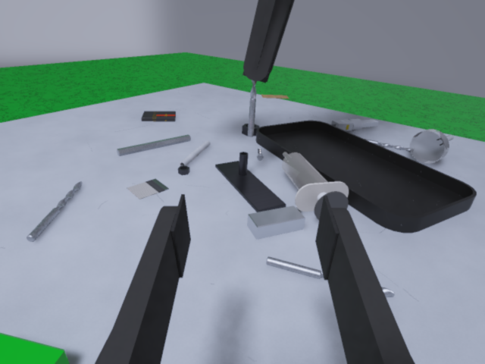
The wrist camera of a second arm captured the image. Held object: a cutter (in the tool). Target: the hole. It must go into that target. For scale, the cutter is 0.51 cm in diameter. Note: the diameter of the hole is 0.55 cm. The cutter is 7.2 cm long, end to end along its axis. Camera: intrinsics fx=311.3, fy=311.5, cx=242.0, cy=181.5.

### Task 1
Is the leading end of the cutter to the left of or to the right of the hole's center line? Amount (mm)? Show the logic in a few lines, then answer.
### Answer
Bottom at x=250, y=136, hole at x=243, y=153
Gap along the axis ≈ 16.7 mm
Pushed straight in, it lands at x=249, y=153
Its miss has a component of 5.5 px to the right
Scale that way ≈ 1.11 px/mm
Offset = 5.5 / 1.11 = 5.0 mm
=> Right, 5.0 mm
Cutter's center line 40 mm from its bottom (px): x=253, y=89
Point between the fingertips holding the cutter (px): x=255, y=78
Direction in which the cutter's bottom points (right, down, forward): [-0.05, 0.90, 0.44]
